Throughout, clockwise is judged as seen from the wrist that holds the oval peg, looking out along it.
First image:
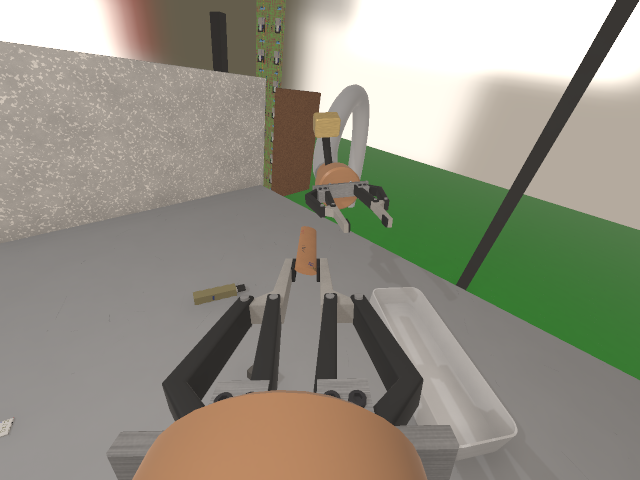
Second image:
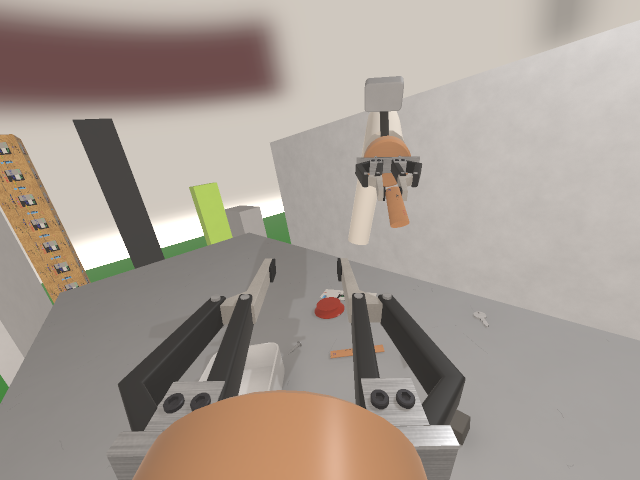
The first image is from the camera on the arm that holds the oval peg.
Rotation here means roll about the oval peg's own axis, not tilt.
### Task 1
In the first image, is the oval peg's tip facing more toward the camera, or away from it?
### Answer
Away
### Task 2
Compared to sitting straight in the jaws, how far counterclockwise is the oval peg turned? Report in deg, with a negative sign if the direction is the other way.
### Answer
-16
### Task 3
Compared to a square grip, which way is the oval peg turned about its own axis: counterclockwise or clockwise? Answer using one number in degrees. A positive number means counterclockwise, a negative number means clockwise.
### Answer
-16
